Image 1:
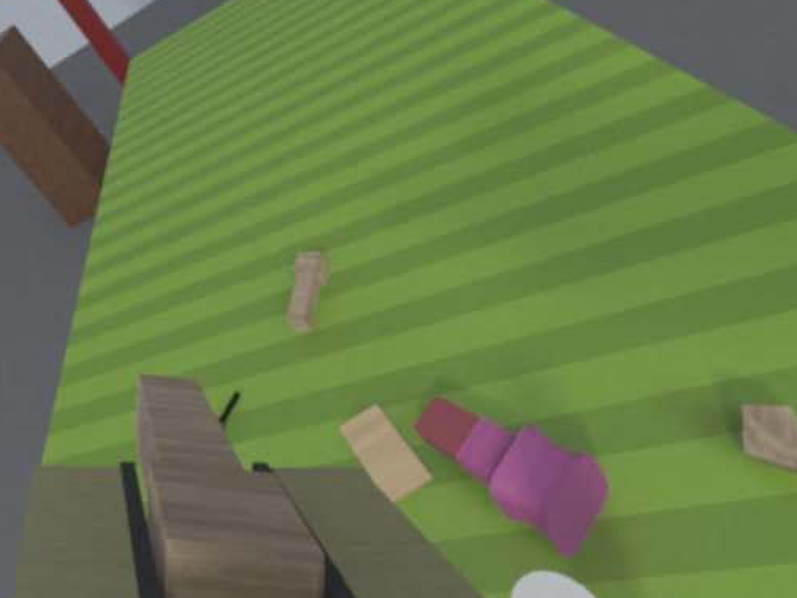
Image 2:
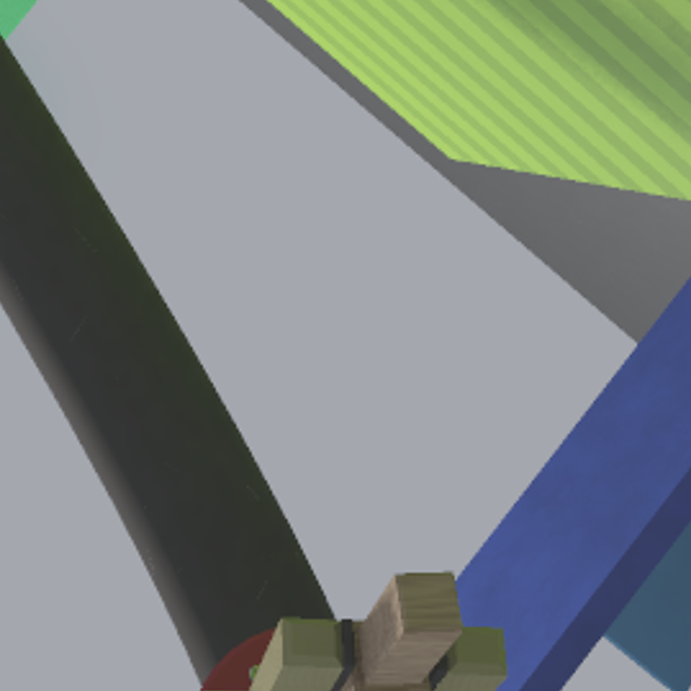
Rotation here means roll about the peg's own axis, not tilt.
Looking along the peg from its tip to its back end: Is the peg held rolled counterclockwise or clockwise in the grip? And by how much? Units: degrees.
4.9° counterclockwise
